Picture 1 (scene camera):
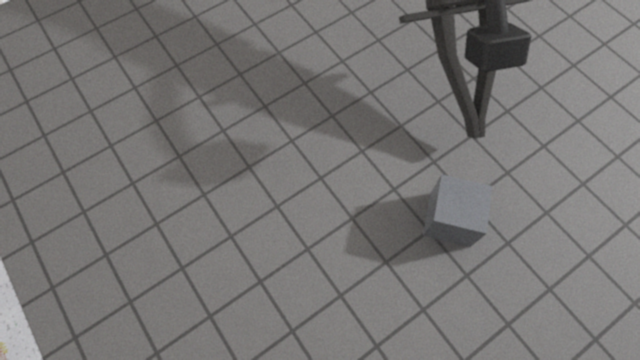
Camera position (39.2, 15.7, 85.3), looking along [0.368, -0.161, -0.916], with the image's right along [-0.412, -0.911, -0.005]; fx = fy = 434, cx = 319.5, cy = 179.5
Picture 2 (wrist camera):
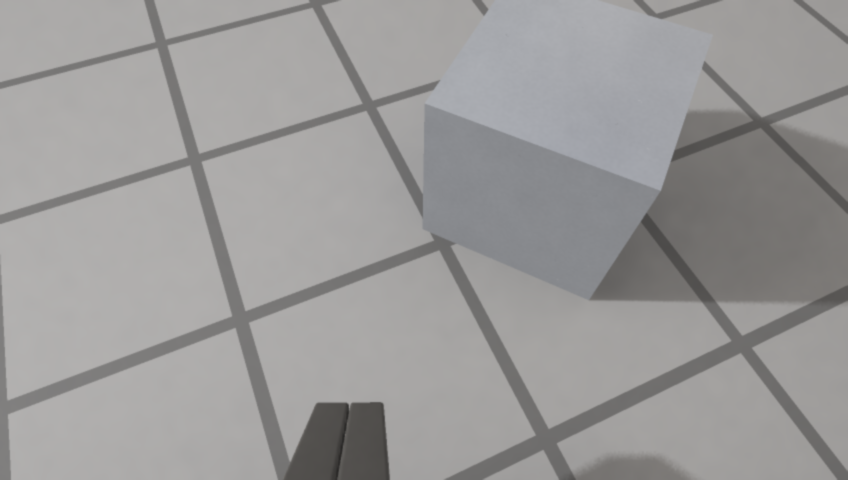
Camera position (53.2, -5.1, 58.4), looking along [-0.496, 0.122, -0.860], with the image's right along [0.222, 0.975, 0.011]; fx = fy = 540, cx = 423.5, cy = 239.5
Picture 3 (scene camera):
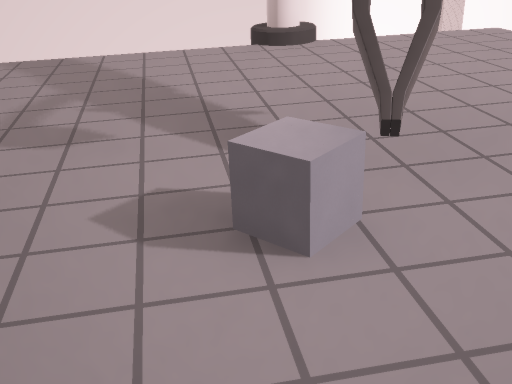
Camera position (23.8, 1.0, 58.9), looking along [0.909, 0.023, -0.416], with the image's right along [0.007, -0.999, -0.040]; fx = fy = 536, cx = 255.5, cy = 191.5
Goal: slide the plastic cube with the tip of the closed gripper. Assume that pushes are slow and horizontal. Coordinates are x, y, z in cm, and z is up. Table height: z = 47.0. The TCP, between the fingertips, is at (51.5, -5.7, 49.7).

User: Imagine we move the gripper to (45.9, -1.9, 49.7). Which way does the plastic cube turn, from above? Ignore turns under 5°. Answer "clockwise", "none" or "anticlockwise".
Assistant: clockwise

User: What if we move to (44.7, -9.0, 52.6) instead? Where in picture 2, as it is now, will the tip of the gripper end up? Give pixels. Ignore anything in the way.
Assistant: (67, 29)

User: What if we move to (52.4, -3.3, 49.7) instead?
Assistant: (519, 467)

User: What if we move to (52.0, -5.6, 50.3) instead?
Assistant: (365, 473)

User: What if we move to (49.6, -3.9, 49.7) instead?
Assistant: (439, 306)

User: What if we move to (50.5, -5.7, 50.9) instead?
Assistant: (332, 357)
